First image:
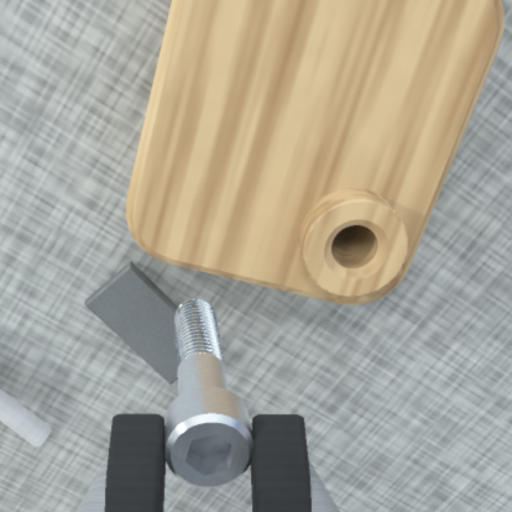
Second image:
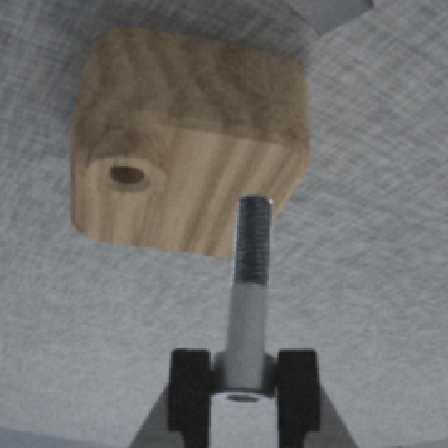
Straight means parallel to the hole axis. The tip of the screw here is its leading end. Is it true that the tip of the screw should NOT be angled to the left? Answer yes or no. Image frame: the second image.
no
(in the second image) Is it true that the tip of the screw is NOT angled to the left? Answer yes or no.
yes
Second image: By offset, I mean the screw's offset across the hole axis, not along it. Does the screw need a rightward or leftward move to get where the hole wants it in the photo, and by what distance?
Leftward, 30 mm
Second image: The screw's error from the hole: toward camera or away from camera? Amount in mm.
Toward camera, 13 mm.
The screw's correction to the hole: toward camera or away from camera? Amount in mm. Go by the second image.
Away from camera, 13 mm.
